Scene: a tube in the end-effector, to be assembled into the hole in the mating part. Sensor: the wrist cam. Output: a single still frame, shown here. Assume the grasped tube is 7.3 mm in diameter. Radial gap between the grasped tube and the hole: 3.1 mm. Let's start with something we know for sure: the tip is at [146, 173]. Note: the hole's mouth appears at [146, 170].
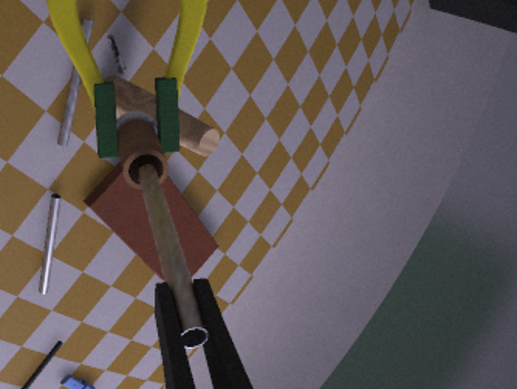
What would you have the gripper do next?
It's lined up and straight, so guide it straight in.

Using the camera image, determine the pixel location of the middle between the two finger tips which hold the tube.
[179, 292]

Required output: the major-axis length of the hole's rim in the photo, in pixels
35

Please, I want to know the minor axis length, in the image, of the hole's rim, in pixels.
31

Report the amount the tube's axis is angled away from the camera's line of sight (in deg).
29

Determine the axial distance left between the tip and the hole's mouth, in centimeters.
0.23

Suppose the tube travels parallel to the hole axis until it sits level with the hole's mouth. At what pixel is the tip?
[146, 170]

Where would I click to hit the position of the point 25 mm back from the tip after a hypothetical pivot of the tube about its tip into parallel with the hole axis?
[157, 207]
